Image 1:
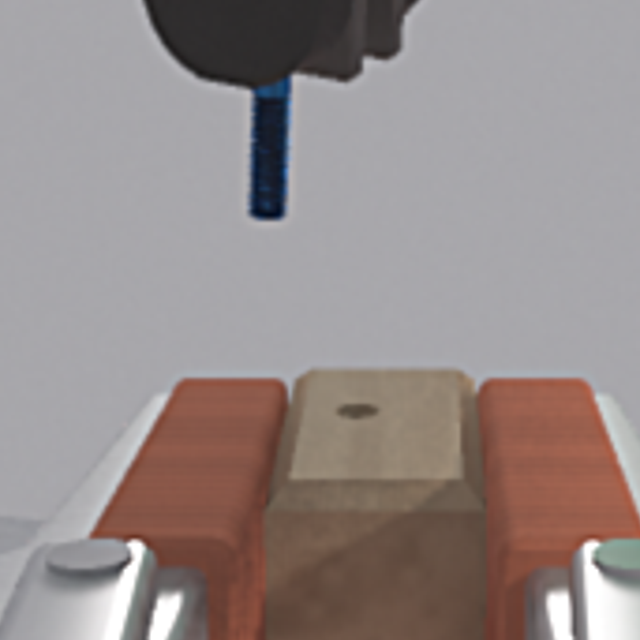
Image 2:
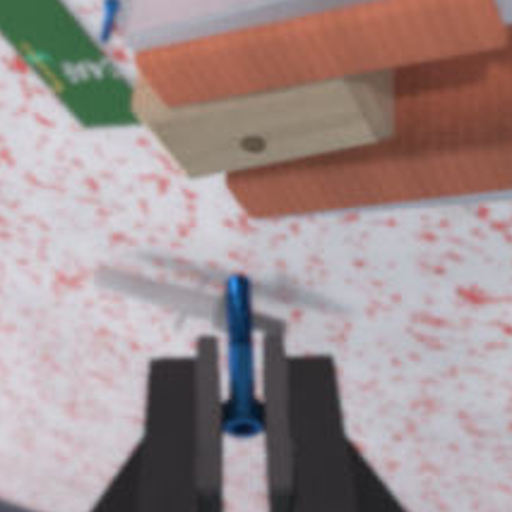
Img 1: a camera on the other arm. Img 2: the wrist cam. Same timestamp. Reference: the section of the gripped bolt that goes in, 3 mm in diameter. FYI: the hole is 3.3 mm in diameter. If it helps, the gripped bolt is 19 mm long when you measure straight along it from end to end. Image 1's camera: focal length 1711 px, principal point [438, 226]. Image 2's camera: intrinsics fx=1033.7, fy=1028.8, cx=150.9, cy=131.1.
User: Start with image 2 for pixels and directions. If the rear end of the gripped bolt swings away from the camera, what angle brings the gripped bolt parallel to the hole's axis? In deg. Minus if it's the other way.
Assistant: 7
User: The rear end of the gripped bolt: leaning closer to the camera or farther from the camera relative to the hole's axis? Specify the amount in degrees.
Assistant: Closer, 7°
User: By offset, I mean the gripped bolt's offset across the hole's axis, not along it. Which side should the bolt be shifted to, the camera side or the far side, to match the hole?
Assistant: The camera side, 7.7 mm.
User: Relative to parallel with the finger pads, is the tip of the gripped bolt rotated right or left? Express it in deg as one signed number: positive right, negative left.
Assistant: 0
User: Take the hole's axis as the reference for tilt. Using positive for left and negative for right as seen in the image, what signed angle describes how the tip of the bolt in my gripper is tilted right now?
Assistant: 6°
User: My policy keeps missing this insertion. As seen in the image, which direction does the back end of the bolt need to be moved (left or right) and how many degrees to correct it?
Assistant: Left, 6 degrees
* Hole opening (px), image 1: [356, 410]
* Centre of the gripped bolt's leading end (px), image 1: [267, 215]
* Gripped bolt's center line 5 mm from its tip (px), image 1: [269, 151]
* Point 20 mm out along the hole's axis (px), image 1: [355, 144]
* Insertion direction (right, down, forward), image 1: [0.00, 0.97, 0.23]
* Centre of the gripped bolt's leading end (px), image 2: [238, 280]
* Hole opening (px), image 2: [253, 144]
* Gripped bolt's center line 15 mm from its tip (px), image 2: [242, 396]
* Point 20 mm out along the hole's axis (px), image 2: [241, 293]
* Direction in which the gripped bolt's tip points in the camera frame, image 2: [0.03, -0.70, 0.71]
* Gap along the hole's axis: 14.0 mm
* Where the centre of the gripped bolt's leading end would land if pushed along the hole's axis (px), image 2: [246, 182]
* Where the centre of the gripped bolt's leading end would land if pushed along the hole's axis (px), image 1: [270, 393]
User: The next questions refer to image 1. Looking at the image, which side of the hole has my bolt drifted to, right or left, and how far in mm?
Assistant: Left, 6.4 mm
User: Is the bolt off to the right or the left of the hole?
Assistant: It's off to the left.
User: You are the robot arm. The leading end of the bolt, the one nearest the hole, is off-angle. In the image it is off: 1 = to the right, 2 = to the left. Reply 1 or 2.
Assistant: 2
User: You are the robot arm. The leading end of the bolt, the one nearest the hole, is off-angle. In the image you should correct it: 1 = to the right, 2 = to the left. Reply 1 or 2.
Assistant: 1
